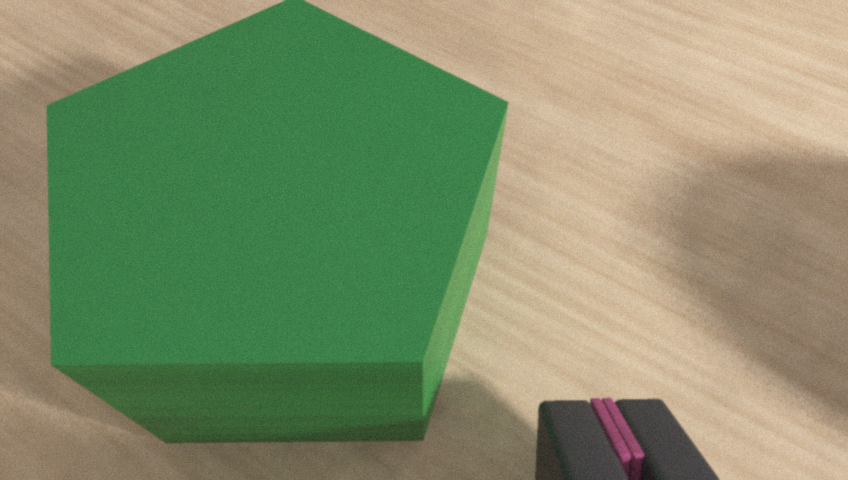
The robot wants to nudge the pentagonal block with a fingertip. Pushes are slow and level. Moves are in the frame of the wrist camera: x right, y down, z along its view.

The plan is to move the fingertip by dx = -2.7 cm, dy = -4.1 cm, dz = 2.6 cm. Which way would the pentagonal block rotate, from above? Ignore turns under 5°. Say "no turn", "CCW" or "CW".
CCW

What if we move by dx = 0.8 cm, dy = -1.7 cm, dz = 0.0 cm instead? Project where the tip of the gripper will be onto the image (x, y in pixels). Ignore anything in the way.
[641, 348]

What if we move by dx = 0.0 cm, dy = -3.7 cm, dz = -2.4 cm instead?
[648, 232]
